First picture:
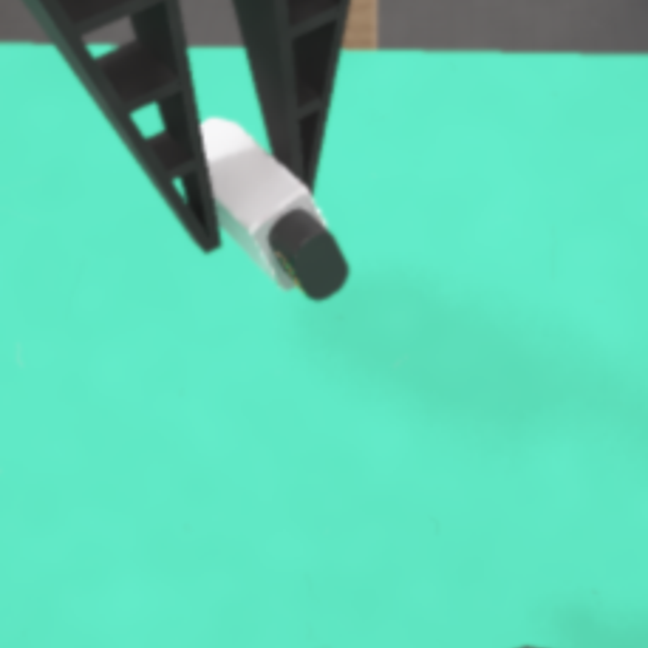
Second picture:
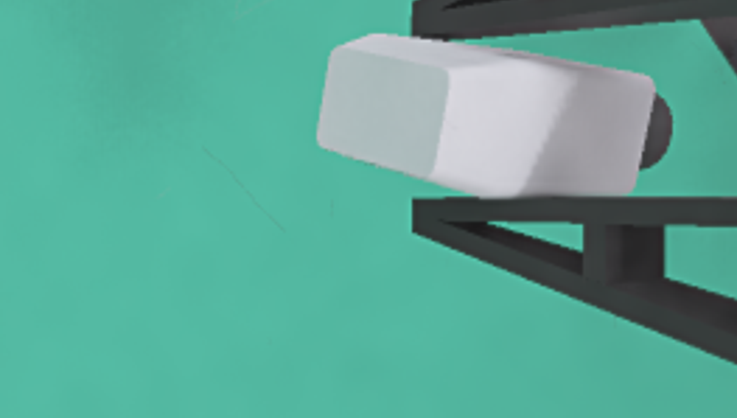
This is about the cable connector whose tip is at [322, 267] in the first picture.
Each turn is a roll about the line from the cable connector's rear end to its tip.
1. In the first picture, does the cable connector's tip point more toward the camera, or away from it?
Toward

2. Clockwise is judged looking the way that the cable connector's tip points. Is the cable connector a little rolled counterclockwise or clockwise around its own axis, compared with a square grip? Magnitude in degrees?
Clockwise, 14°
